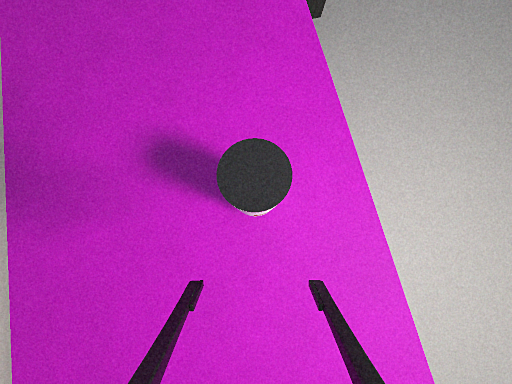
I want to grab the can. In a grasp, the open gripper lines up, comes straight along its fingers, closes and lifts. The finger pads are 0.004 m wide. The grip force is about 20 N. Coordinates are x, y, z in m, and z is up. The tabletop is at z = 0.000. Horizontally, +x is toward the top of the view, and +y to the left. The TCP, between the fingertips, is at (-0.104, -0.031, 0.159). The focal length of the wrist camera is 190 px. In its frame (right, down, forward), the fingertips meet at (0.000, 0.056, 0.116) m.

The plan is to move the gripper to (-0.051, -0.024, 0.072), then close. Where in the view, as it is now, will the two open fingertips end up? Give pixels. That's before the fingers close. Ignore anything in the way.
(220, 207) and (278, 206)

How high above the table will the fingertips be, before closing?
0.072 m

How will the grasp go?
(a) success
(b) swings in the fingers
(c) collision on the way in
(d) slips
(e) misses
d

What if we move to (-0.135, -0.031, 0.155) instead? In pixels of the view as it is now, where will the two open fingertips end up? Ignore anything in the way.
(203, 335) and (308, 334)

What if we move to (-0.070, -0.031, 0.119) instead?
(218, 224) and (293, 224)
